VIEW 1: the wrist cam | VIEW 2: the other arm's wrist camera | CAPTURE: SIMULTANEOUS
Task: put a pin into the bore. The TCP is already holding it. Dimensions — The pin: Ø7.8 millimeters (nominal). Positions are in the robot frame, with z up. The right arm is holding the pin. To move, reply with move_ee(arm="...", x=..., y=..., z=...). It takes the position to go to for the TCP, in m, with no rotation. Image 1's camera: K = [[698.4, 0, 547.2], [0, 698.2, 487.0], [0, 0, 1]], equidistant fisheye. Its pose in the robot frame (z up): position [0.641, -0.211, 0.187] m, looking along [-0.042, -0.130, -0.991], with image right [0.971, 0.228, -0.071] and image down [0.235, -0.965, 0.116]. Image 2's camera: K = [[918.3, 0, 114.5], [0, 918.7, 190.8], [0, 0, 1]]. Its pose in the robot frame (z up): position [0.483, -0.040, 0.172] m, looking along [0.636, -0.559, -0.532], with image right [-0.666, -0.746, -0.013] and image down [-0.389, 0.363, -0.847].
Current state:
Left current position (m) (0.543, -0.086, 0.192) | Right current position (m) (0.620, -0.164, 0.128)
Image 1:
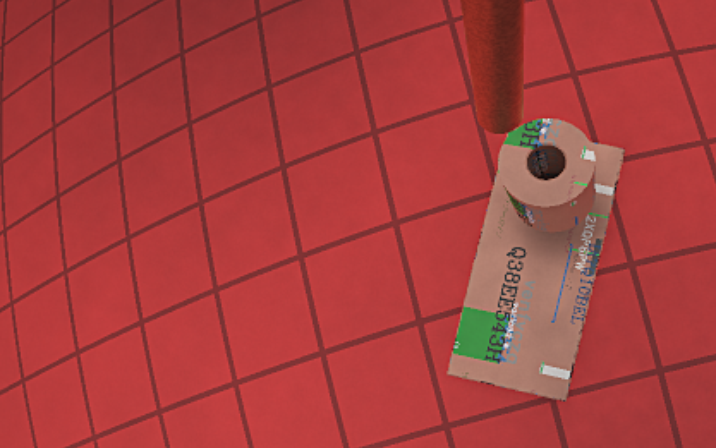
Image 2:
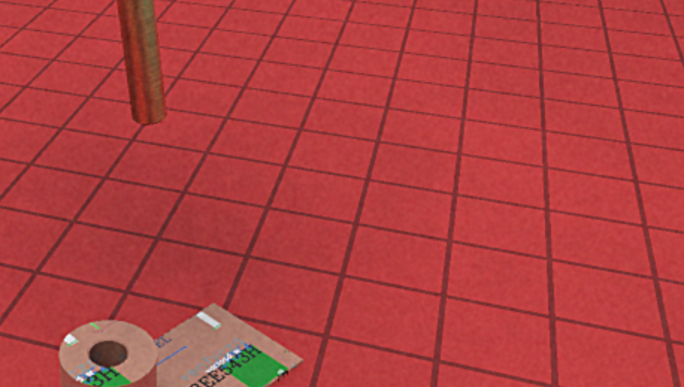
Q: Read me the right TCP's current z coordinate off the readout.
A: 0.128 m

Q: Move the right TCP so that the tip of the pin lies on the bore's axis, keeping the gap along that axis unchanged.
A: move_ee(arm="right", x=0.620, y=-0.150, z=0.128)

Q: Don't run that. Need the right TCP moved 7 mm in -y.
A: move_ee(arm="right", x=0.620, y=-0.171, z=0.128)
